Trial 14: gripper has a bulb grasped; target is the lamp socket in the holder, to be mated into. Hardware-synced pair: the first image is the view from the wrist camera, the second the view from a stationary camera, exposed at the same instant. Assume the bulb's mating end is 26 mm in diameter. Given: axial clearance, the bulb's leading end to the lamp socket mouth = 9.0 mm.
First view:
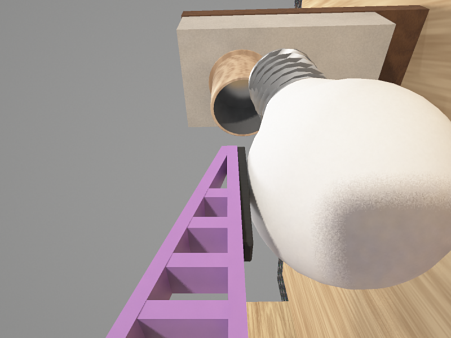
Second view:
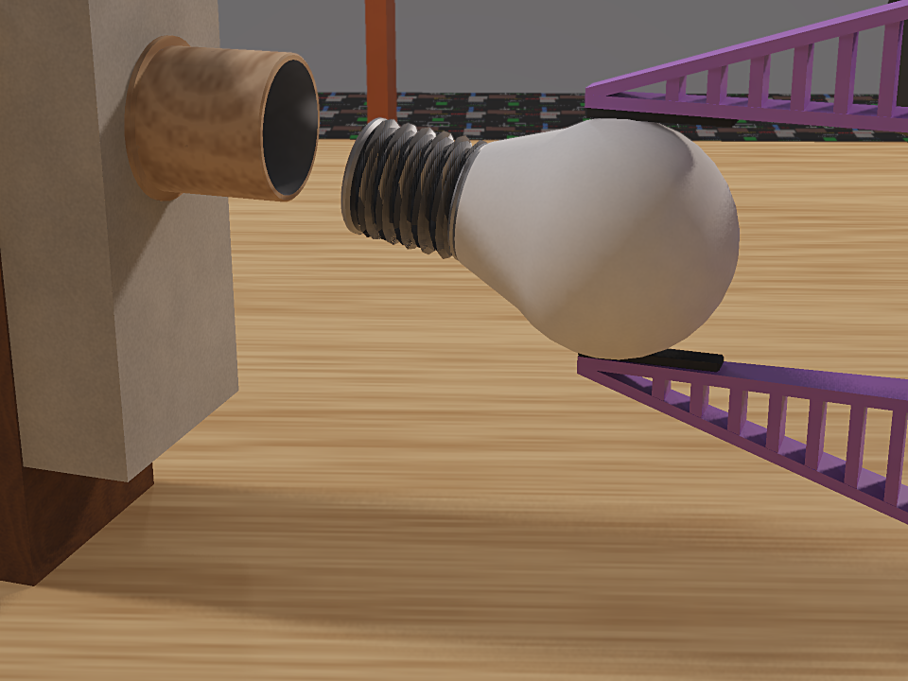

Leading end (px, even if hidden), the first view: (279, 80)
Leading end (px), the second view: (365, 175)
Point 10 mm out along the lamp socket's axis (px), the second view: (337, 131)
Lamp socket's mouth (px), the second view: (291, 128)
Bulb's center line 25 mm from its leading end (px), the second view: (474, 202)
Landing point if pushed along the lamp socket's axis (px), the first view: (276, 71)
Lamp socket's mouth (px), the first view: (243, 108)
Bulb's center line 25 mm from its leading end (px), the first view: (301, 114)

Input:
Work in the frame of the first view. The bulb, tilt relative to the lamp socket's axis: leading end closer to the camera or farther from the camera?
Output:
Closer

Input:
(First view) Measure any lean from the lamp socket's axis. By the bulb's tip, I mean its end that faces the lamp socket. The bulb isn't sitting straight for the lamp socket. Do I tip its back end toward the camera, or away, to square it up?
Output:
Toward
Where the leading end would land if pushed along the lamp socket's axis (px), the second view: (325, 171)
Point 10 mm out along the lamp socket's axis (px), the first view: (244, 120)

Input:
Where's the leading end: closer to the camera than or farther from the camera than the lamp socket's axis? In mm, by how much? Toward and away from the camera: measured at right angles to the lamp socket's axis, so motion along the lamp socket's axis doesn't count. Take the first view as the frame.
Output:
13.2 mm closer

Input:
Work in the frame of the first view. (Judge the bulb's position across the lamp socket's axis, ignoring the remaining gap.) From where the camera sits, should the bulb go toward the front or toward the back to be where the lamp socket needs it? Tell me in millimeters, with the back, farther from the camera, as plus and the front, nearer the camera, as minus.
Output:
+13.2 mm

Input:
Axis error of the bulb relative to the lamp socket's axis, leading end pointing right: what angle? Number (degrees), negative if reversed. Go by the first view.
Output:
-7

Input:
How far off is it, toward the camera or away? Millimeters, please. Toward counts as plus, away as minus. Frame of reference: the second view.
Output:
-19.7 mm

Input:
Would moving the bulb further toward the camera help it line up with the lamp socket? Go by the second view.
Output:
Yes
